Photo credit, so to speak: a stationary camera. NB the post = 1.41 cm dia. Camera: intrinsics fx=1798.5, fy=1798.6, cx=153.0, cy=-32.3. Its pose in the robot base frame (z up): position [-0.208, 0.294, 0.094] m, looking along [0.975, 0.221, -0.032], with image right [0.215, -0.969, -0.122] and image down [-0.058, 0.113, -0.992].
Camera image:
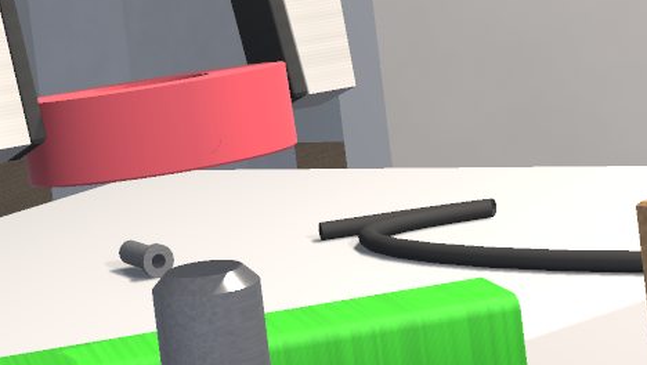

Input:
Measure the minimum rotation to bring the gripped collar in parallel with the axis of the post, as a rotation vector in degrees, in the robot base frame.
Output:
[2, -3, 0]
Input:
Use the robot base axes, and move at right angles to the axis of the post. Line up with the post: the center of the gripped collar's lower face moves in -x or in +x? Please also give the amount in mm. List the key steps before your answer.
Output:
Move right ≈ 3.6 mm, along [0.22, -0.98, 0.00]
Move away from the camera ≈ -6.9 mm, along [0.98, 0.22, 0.00]
x: 3.6 × 0.22 + -6.9 × 0.98 = -6.0 mm
=> -x, 6.0 mm
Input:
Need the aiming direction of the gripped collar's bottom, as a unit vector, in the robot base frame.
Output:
[-0.05, -0.04, -1.00]
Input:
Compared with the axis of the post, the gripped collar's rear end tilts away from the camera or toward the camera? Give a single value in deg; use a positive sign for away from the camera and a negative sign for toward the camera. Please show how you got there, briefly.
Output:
If it were straight, the gripped collar would be seen about 82° from end-on
It's seen about 85° from end-on
Its rear end leans 85 - 82 = 3° away from the camera, so its bottom points toward the camera
=> +3
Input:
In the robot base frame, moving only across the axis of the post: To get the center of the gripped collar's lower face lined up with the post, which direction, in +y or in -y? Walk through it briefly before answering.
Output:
Move right ≈ 3.6 mm, along [0.22, -0.98, 0.00]
Move away from the camera ≈ -6.9 mm, along [0.98, 0.22, 0.00]
y: 3.6 × -0.98 + -6.9 × 0.22 = -5.0 mm
=> -y
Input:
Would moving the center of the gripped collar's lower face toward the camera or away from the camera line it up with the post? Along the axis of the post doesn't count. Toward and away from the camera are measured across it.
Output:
Toward
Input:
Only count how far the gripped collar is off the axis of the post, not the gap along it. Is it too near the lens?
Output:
No
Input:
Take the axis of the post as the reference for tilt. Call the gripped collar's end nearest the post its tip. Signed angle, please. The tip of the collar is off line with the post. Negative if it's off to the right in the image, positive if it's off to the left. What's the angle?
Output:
-2°
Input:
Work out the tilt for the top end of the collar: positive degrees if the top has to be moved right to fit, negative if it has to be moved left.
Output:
+2°
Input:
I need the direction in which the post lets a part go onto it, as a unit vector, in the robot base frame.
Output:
[0.00, 0.00, -1.00]
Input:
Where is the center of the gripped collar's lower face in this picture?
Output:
(163, 163)
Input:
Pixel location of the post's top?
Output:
(204, 268)
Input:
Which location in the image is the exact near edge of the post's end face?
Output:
(205, 276)
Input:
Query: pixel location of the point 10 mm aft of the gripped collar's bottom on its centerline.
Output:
(151, 89)
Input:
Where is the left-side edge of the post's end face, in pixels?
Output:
(165, 273)
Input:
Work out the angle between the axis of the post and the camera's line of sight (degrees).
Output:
79°
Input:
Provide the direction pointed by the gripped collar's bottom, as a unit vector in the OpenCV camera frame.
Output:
[0.15, 0.99, -0.03]
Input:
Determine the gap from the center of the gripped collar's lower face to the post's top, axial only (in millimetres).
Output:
13.1 mm
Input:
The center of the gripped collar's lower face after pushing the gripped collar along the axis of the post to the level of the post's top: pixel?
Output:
(175, 261)
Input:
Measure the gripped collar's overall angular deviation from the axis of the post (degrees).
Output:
4°
